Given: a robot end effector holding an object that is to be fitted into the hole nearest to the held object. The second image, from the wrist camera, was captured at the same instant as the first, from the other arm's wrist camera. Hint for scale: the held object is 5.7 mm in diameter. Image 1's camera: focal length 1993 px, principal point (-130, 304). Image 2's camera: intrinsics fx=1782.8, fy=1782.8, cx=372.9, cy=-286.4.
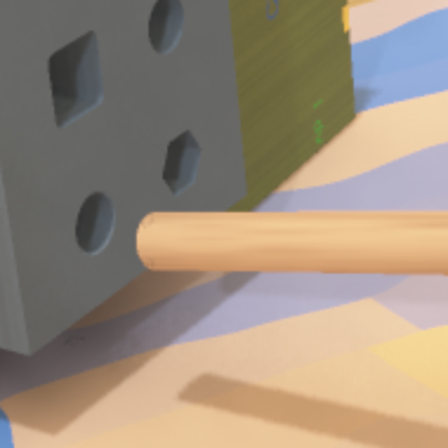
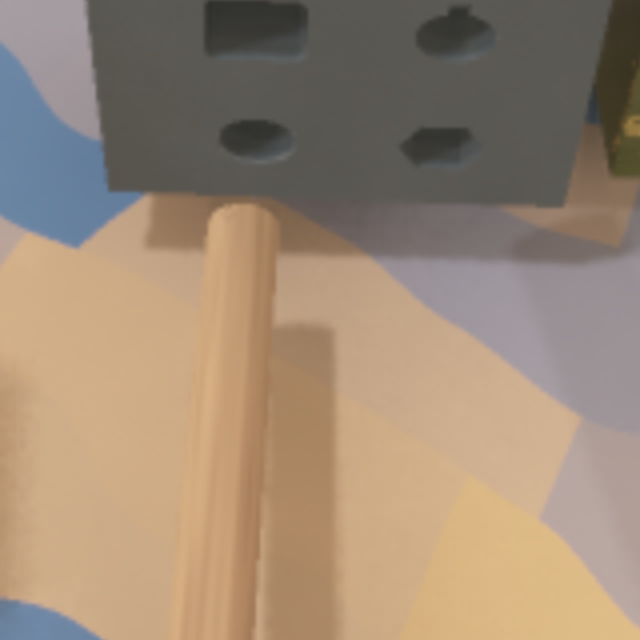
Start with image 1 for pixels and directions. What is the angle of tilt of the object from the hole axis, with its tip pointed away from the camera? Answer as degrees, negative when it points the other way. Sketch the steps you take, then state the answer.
If it were straight, the object would be seen about 56° from end-on
It's seen about 51° from end-on
Its tail end leans 56 - 51 = 5° nearer to the camera, so its tip points further from the camera
Final answer: 5
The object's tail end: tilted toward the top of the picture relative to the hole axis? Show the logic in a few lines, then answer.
Tip at (154, 241)
30 mm back along its center line: (421, 242)
If it were straight, that would be at (429, 299)
The difference has a component of 53.8 px toward the top of the picture
At about 11.23 px/mm, that's 53.8 / 11.23 = 4.8 mm
Its tail end leans asin(4.8 / 30) = 9° that way, so its tip points toward the bottom of the picture
Final answer: Yes
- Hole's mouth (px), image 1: (95, 223)
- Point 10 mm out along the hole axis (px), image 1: (176, 240)
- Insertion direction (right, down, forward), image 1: [-0.73, -0.20, 0.66]
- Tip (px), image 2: (243, 227)
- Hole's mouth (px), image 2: (256, 141)
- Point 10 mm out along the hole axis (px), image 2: (248, 252)
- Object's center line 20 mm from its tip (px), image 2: (225, 452)
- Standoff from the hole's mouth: 7.7 mm
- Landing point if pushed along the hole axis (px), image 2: (249, 143)
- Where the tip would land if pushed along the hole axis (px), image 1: (92, 227)
